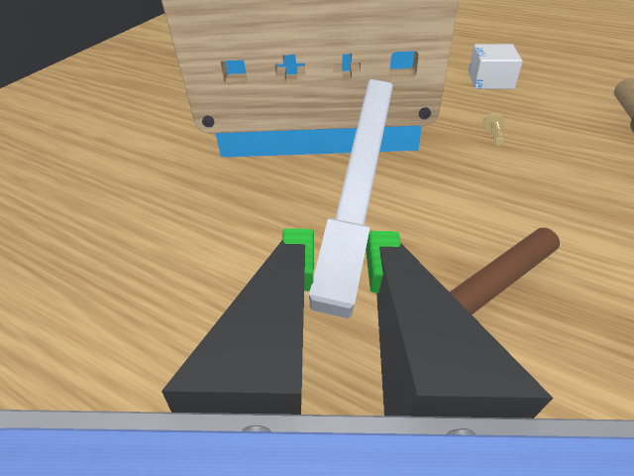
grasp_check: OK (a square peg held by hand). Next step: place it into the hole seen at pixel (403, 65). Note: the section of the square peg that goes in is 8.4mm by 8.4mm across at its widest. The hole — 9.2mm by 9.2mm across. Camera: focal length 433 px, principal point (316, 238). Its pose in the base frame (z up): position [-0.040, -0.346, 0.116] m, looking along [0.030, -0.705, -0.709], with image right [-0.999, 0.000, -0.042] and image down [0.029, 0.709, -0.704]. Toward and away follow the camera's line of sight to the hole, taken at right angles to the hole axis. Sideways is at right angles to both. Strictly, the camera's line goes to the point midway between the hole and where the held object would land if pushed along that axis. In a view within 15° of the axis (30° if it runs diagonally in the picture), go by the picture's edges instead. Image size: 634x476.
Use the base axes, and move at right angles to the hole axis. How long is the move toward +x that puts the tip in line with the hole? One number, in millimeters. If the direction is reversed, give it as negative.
-8.5

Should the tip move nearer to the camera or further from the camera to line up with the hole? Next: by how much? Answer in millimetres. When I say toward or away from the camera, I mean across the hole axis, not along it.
nearer, 2.8 mm

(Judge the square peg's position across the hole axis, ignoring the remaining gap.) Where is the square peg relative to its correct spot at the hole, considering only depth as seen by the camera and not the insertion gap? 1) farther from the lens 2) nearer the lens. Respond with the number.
1

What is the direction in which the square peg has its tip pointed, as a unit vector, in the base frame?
[-0.24, -0.92, 0.32]

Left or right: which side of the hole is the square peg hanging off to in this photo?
left

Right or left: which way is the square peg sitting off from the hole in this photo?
left

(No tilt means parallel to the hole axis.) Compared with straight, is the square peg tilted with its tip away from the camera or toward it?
It's tilted with its tip toward the camera.

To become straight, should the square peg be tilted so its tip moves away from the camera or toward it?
It should be tilted so its tip moves away from the camera.

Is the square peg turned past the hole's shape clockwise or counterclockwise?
clockwise

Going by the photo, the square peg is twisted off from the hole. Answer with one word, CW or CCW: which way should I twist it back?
CCW

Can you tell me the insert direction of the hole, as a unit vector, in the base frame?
[0.00, -1.00, 0.00]

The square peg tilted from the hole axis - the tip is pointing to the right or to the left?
right

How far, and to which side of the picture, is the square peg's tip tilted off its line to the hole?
19° to the right

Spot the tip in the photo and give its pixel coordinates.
(379, 90)

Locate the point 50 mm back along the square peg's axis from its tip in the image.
(350, 218)

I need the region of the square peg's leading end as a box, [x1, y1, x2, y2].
[365, 78, 393, 101]

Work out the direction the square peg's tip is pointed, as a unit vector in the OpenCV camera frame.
[0.23, -0.88, 0.41]

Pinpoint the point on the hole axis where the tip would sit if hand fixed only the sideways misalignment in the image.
(406, 72)

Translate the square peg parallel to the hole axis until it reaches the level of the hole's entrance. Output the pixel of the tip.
(377, 82)
